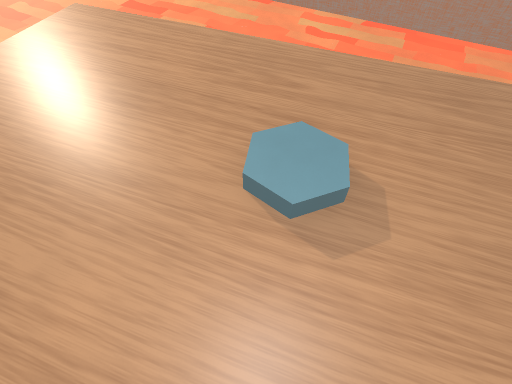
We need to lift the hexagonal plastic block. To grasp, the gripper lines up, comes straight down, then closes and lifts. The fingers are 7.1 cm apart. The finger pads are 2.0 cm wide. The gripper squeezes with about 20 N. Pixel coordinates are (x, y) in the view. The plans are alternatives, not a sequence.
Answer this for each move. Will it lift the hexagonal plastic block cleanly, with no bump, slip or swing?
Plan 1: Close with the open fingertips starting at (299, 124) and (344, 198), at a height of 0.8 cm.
Yes.
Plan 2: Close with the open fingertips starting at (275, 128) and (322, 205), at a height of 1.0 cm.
Yes.
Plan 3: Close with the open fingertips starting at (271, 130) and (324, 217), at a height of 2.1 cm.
No.
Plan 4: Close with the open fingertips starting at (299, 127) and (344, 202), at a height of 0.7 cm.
Yes.
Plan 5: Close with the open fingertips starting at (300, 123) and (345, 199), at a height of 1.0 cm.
Yes.
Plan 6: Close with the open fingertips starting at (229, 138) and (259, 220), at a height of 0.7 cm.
No.
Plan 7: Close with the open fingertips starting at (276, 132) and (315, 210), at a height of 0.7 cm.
Yes.
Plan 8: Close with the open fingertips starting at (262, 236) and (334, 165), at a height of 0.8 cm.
No.
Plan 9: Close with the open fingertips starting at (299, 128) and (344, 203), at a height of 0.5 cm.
Yes.
